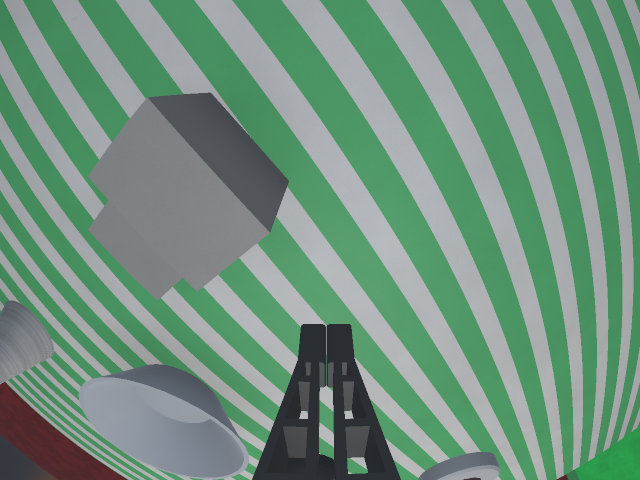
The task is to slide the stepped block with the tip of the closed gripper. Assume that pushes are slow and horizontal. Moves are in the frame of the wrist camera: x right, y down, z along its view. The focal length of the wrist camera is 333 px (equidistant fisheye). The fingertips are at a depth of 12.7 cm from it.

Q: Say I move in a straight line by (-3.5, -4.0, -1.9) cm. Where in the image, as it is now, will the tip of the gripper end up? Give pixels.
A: (221, 233)

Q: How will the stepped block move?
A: It slides, and turns counterclockwise by about 15° (seen from above).
